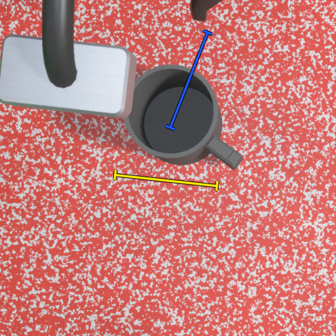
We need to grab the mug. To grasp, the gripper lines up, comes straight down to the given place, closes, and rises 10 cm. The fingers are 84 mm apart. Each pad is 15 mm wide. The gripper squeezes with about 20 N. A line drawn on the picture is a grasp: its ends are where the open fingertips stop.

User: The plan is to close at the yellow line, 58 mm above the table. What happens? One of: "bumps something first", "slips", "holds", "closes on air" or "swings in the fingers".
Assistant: closes on air
